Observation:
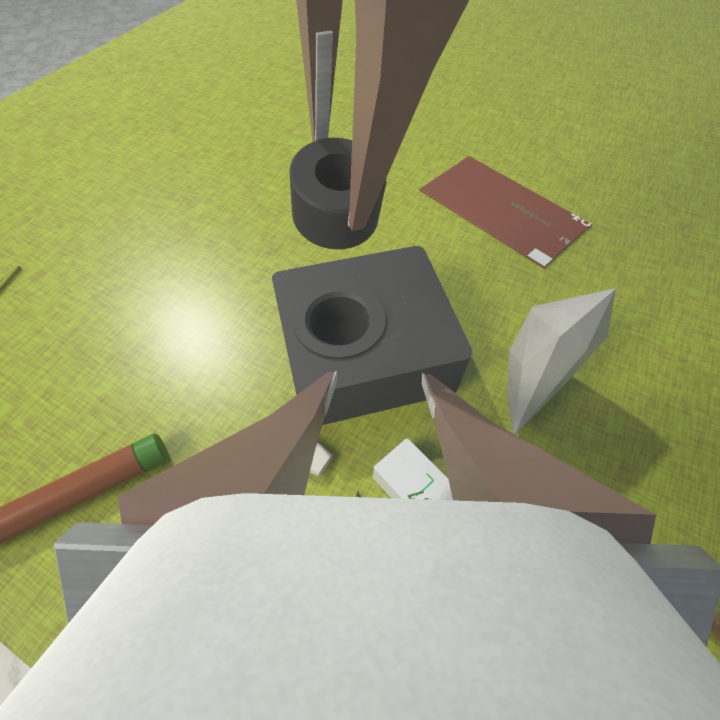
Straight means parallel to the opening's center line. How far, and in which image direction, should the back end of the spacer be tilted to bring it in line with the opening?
5° to the left
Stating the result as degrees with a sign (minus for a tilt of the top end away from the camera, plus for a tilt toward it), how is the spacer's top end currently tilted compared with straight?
+11°
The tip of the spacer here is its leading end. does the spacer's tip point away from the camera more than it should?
yes
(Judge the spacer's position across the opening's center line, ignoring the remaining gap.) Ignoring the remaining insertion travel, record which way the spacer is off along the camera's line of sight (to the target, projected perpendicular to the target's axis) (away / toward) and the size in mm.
Toward, 10.6 mm
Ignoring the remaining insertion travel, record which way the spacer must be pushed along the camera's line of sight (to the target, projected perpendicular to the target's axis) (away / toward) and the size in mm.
Away, 10.6 mm
